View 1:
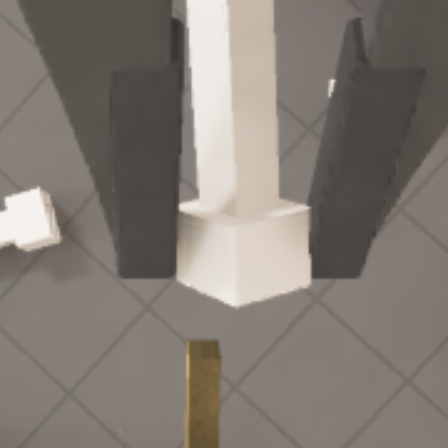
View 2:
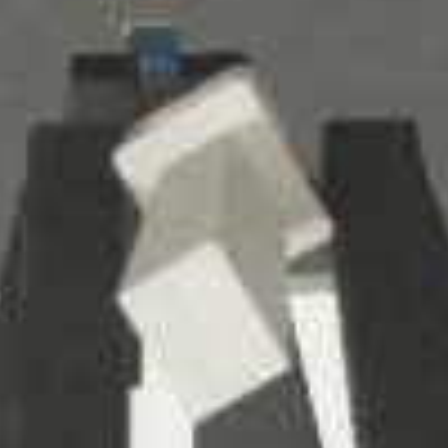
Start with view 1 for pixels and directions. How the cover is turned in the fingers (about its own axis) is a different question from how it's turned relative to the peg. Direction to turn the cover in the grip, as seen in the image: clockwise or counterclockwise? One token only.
clockwise
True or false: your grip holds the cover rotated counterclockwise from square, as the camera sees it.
True
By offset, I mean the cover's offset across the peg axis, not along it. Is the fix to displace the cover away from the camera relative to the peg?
No
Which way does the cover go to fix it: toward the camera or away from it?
Toward the camera, 3.9 mm.
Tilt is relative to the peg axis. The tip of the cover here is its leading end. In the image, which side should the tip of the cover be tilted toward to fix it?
Left
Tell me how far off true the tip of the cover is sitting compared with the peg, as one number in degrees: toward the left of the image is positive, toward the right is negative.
-5°
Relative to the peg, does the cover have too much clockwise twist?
No.
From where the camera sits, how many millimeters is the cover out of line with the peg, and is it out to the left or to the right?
4.8 mm, to the right
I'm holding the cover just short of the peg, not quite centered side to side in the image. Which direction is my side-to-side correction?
Leftward.
